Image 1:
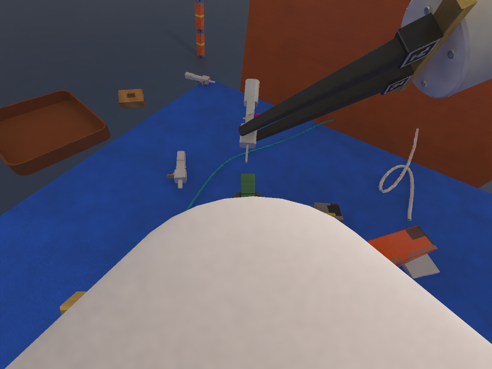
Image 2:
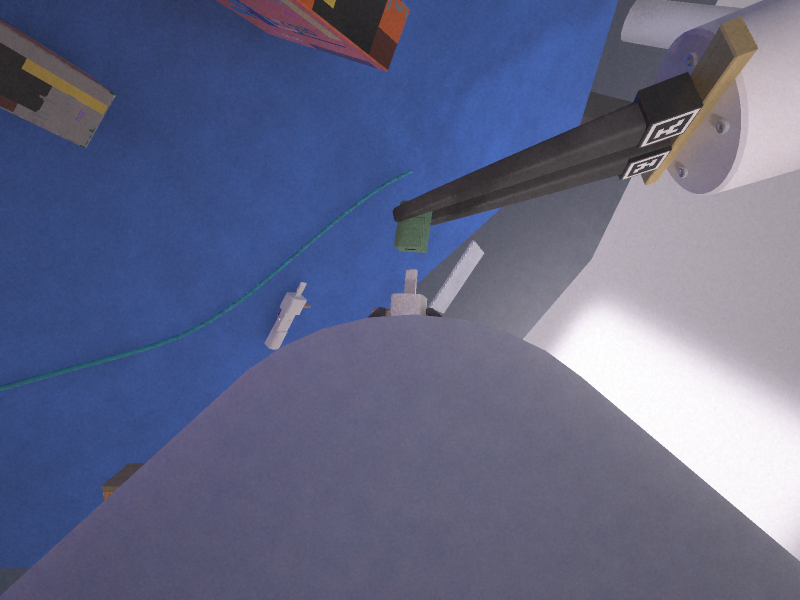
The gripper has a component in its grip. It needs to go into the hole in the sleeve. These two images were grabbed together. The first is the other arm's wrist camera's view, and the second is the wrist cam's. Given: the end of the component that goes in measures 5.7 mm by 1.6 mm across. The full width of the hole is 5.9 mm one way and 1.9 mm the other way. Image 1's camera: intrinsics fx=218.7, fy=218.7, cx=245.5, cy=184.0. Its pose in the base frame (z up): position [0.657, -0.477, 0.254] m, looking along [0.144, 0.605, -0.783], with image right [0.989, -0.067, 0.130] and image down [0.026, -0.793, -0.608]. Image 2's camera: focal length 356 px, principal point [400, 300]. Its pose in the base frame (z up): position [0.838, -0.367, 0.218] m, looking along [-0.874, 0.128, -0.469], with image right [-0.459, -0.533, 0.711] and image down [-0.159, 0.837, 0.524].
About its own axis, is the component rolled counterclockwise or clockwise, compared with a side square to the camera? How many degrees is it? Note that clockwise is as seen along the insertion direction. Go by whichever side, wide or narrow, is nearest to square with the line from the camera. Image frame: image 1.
Hard to tell from this view: probably between 48.0 degrees clockwise and 16.0 degrees counterclockwise. A closer look or another angle would help.
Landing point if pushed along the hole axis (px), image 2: [414, 250]
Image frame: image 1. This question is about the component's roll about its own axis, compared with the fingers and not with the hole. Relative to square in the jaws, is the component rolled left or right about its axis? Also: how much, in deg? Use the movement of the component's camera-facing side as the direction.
Unclear from this view: somewhere between 4.0 degrees right and 36.0 degrees right. A closer look or another angle would help.
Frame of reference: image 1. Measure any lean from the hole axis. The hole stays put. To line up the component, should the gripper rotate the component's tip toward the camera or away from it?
Rotate the tip 4.9° toward the camera.
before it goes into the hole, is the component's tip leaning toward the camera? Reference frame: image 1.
no
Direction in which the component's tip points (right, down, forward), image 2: [0.09, -0.98, 0.20]
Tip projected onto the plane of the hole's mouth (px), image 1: [246, 175]
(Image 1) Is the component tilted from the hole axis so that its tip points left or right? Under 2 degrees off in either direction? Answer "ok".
Left
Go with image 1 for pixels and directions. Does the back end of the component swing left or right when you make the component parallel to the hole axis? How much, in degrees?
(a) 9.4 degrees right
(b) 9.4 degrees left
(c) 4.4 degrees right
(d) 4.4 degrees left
d
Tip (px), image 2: [411, 270]
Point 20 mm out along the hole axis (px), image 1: [247, 151]
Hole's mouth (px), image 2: [410, 249]
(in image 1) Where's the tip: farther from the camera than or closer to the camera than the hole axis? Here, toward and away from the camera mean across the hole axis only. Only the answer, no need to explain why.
Closer
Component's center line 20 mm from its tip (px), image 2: [408, 309]
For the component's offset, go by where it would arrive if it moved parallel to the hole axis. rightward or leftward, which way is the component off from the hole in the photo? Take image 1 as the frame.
leftward
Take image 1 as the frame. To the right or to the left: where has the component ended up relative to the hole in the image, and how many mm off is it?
To the left, 1.2 mm
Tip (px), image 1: [246, 162]
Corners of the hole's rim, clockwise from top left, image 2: [404, 248], [415, 249], [416, 250], [405, 249]
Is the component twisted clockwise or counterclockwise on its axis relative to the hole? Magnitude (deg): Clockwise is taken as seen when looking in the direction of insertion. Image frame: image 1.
Unclear from this view: somewhere between 12.0 degrees clockwise and 21.0 degrees counterclockwise. A closer look or another angle would help.
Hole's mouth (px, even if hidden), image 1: [247, 175]
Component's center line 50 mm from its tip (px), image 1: [250, 101]
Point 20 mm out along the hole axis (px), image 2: [404, 288]
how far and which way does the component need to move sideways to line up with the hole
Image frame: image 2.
2.3 mm left
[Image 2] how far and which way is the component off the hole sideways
2.3 mm right
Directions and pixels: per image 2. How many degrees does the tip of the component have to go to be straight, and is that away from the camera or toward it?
5.8°, toward the camera
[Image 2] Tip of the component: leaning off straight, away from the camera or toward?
Away
